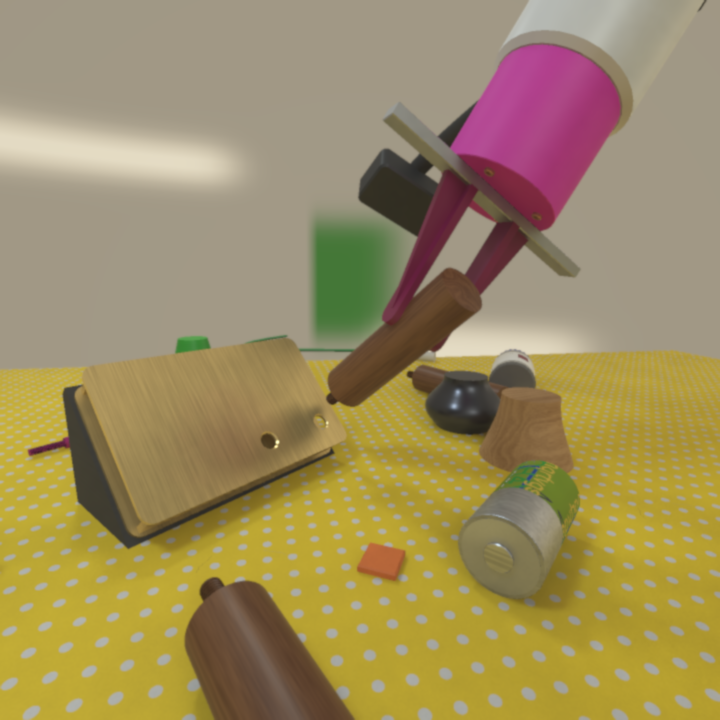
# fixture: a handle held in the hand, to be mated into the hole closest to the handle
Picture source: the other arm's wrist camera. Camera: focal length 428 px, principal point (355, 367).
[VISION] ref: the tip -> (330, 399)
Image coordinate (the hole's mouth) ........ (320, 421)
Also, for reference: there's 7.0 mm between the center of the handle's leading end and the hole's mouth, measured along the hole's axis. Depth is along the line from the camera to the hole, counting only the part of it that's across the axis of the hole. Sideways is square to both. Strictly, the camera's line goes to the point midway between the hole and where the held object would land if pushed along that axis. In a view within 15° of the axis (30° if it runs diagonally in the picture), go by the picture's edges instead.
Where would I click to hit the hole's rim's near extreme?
(316, 425)

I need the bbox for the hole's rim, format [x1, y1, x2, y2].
[314, 414, 327, 428]

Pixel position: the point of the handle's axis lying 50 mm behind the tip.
(376, 361)

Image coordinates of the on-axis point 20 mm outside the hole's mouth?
(338, 406)

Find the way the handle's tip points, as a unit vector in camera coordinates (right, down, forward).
[-0.55, 0.48, 0.68]

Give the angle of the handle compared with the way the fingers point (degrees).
41°

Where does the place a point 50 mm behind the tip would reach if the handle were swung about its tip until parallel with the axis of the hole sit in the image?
(379, 357)

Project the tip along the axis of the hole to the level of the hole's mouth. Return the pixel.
(325, 404)

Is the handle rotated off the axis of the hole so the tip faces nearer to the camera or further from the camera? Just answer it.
further

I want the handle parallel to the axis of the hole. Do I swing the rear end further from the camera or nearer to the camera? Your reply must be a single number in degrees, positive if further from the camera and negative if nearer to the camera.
5

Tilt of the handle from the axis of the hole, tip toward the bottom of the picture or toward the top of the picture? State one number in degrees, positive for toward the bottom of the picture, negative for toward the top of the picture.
-1

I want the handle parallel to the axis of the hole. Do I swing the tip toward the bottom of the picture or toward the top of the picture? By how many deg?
down, 1°

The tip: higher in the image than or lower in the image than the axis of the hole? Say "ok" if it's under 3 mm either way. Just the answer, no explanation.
higher

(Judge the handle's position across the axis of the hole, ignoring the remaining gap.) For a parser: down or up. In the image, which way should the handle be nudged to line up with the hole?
down

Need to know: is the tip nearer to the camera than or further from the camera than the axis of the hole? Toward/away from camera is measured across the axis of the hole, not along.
further

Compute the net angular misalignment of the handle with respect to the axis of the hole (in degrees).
5°
